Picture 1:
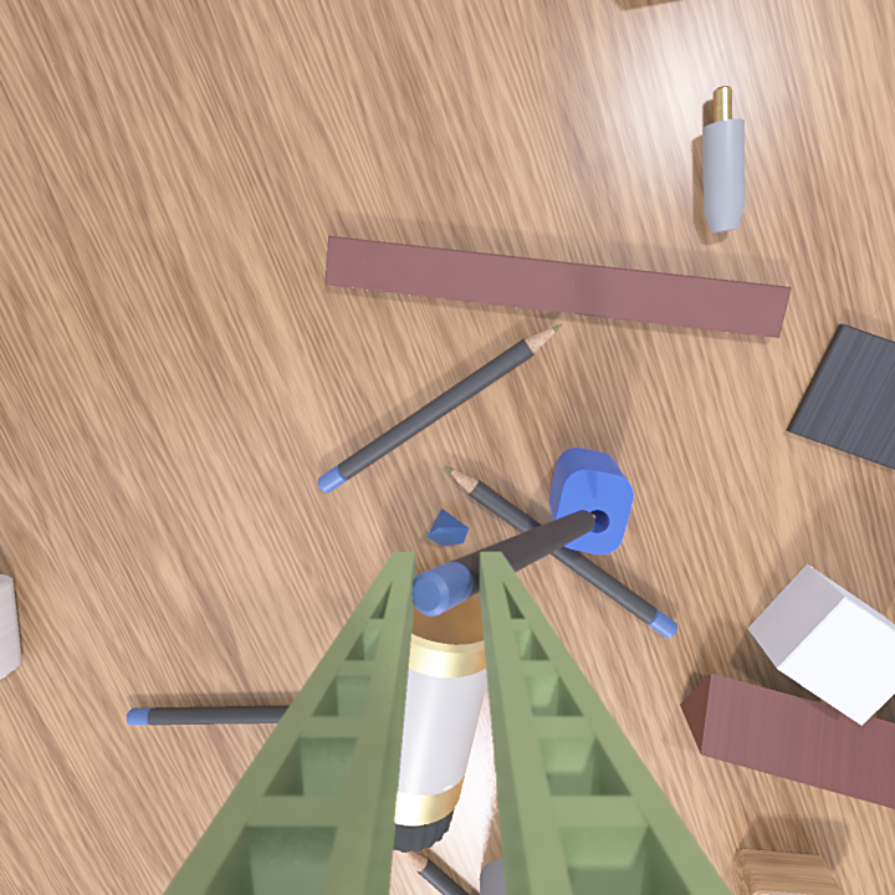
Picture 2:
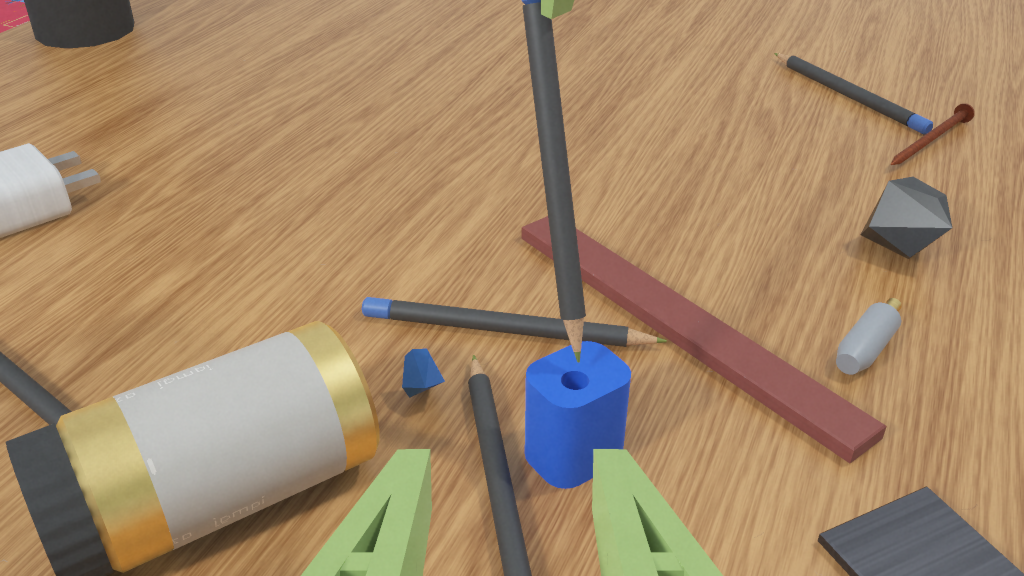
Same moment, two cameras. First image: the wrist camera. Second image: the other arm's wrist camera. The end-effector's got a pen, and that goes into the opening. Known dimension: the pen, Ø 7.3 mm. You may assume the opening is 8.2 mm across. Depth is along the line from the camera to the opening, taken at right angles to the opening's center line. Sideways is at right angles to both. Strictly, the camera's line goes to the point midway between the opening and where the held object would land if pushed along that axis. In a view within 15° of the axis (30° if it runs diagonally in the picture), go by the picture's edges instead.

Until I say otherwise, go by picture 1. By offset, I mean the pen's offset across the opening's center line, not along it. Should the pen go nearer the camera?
No

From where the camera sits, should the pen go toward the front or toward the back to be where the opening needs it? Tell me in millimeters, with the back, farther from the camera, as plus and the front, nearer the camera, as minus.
+3.5 mm

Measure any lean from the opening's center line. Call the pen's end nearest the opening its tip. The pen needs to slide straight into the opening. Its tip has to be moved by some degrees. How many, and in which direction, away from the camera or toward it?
18.8 degrees, toward the camera.

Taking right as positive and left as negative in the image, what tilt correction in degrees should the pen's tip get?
-15.5°

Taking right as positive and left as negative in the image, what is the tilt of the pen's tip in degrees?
15.5°
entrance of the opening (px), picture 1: [597, 521]
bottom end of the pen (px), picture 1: [594, 516]
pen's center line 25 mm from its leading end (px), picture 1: [572, 526]
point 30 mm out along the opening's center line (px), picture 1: [611, 557]
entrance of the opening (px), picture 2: [575, 380]
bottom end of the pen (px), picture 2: [578, 362]
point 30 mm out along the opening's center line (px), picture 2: [579, 296]
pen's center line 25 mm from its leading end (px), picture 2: [568, 278]
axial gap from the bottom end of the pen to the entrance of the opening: 3.9 mm
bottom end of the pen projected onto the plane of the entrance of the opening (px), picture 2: [578, 372]
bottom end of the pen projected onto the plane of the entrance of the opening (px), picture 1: [592, 512]

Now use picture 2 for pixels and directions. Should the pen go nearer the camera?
Yes
